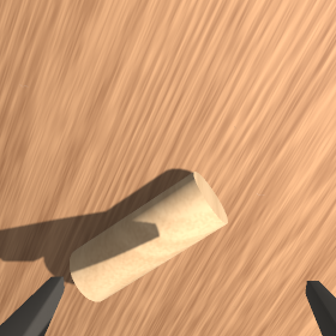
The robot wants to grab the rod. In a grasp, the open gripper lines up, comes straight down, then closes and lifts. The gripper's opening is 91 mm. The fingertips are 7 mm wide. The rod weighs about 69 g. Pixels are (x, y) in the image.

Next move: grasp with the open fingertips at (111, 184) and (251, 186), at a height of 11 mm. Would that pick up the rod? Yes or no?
No
